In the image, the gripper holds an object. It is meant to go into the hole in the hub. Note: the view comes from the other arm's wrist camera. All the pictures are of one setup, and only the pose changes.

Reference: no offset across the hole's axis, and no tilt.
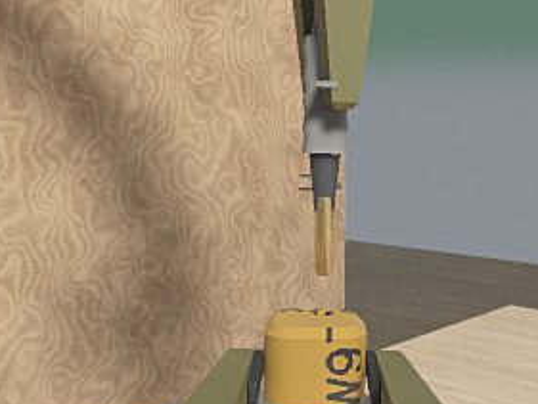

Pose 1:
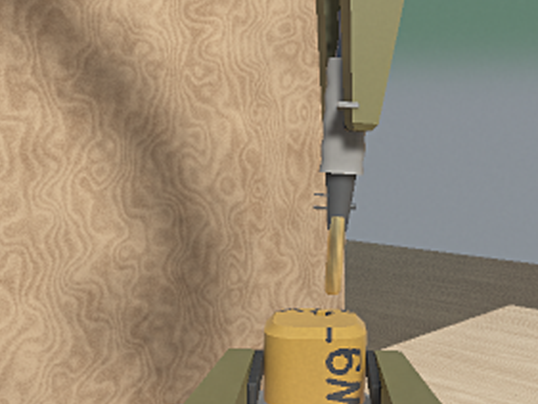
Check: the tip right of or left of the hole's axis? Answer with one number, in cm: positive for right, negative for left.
0.2

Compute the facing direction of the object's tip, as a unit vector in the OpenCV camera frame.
[-0.07, 1.00, 0.07]

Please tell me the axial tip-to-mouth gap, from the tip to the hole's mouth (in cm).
0.4 cm

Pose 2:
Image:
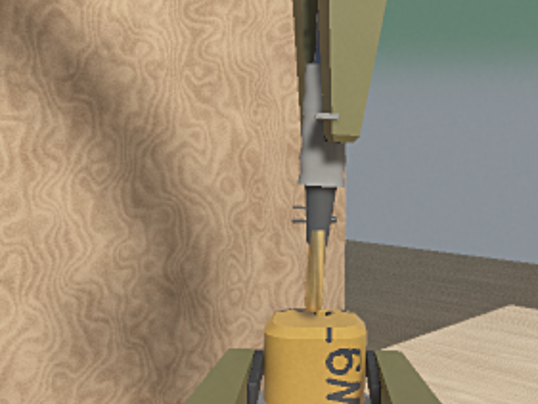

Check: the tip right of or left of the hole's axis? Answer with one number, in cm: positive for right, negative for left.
-0.2

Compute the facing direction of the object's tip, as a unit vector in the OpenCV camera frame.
[-0.06, 0.99, 0.10]

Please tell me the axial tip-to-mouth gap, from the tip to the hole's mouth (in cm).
0.2 cm

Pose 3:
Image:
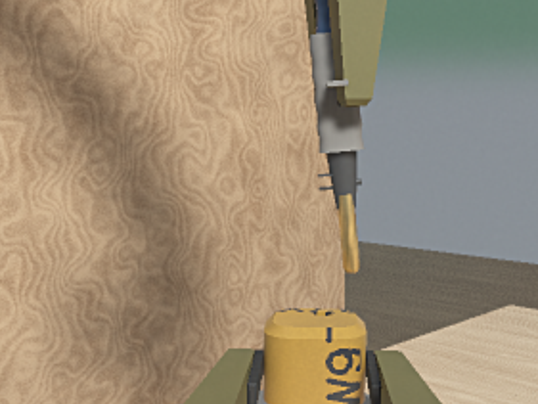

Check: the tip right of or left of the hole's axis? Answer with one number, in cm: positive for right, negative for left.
0.6

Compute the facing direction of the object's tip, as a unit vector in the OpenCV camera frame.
[0.09, 0.98, 0.15]

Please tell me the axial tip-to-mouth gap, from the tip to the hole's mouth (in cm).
0.9 cm

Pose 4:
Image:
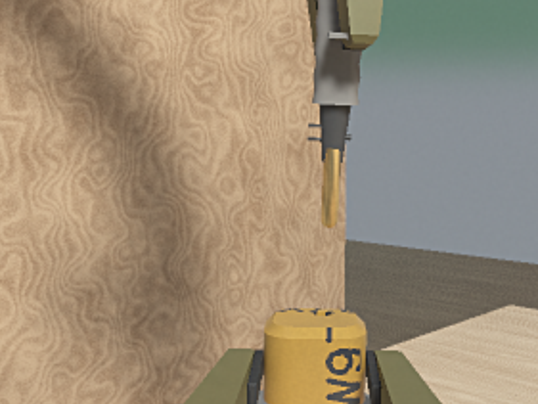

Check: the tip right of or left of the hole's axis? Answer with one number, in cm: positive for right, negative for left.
0.1

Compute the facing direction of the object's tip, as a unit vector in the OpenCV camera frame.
[-0.05, 0.97, 0.26]

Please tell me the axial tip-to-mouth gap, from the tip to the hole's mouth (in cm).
1.9 cm

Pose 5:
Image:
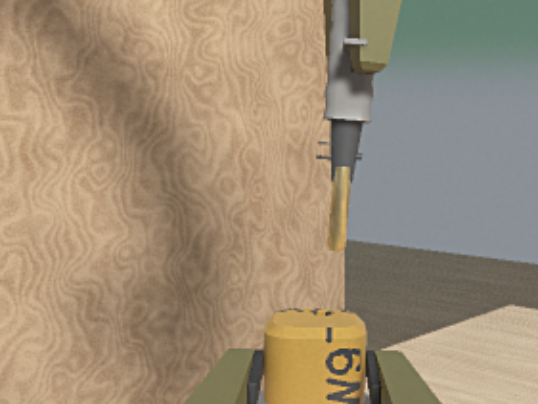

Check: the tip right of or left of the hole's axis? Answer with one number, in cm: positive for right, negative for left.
0.3

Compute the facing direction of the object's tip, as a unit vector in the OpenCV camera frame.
[-0.08, 0.99, 0.07]

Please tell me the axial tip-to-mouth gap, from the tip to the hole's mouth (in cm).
1.5 cm

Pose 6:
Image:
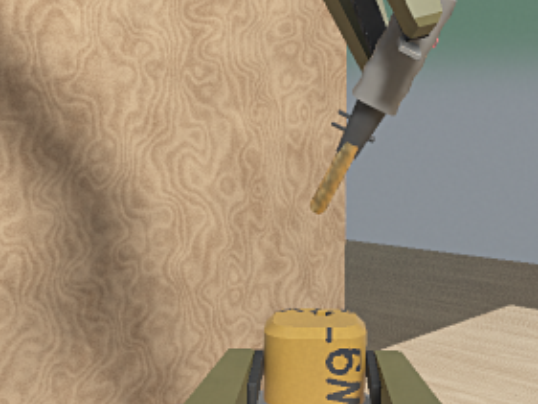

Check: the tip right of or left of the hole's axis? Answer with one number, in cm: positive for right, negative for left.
-0.2

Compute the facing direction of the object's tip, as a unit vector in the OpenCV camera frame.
[-0.44, 0.80, 0.40]

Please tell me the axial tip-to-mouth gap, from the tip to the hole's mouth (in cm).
2.2 cm

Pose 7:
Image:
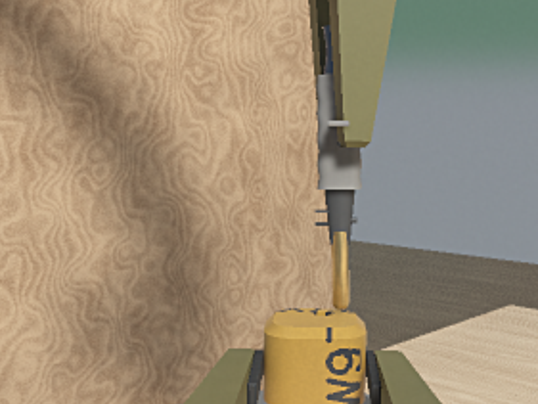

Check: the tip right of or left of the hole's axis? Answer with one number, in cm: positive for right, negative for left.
0.4

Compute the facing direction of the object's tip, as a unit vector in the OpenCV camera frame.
[0.01, 0.99, 0.11]

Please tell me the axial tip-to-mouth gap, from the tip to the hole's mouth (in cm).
0.1 cm
